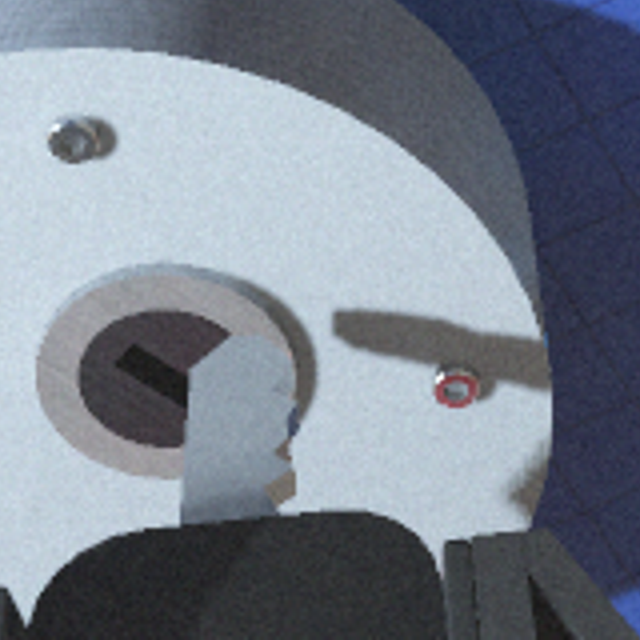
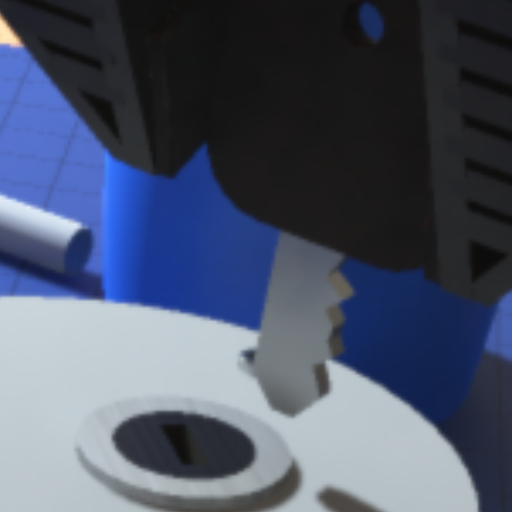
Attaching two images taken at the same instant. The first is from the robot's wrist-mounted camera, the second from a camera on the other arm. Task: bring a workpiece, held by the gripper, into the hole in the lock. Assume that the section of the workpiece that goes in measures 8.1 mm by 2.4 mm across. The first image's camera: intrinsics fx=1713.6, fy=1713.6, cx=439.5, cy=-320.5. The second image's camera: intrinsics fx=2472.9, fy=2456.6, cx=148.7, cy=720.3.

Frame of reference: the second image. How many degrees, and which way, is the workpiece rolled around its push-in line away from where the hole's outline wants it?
43° counterclockwise.
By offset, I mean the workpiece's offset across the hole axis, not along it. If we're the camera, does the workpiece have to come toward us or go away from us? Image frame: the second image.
toward us
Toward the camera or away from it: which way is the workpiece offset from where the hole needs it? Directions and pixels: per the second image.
Away
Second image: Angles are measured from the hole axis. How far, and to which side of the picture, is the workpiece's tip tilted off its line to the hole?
3° to the left
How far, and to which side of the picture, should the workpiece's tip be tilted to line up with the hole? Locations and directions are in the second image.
3° to the right
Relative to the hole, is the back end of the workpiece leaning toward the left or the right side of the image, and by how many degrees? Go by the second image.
Toward the right side, 3 degrees
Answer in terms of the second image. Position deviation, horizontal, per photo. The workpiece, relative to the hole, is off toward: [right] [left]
Right
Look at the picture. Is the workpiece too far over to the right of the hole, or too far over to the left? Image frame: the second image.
right
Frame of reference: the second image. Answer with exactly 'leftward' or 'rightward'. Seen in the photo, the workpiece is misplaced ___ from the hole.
rightward
